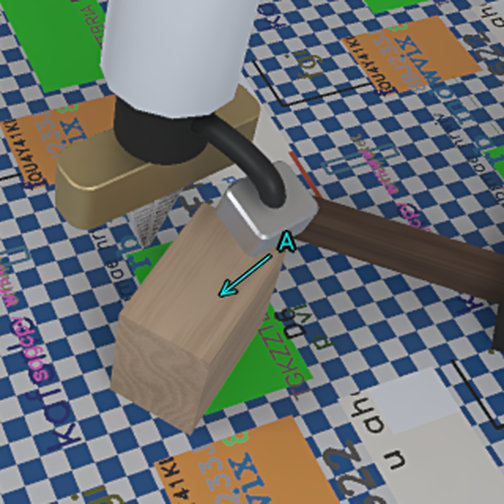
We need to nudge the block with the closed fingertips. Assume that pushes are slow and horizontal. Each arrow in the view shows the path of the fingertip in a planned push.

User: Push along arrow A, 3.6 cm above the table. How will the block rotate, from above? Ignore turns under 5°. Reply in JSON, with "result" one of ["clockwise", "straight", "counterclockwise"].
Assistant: {"result": "straight"}
